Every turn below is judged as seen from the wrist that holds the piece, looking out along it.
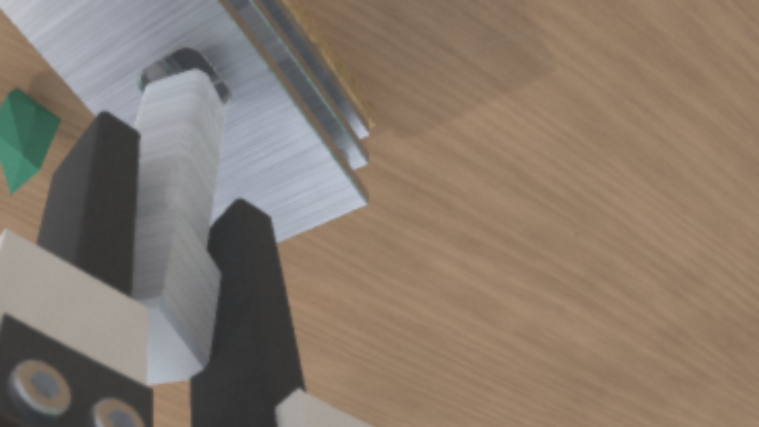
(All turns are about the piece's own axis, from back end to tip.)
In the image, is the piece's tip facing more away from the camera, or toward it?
Away
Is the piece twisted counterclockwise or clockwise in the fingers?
Clockwise
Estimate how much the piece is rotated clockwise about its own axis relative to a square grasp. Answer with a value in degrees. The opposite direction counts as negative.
29
